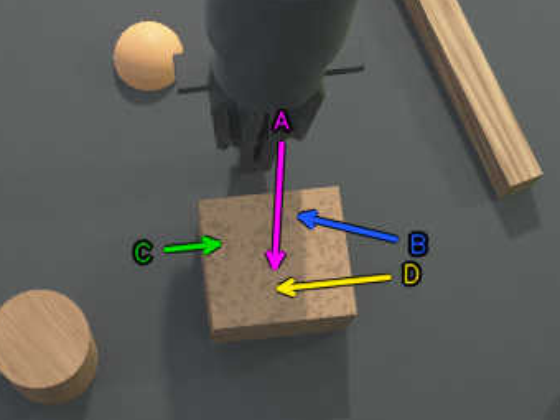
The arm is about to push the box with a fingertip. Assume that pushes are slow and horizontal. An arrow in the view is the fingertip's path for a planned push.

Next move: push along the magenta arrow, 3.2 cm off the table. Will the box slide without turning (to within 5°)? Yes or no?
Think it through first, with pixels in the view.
The push goes from (281, 143) to (274, 266).
In the view, it goes mostly down.
The center of mass is at (273, 266). Projected to the push's height, it's at (275, 260).
The push's line passes through the center of mass.
Pushing down, through the center of mass, slides it with almost no turn.
Answer: Yes
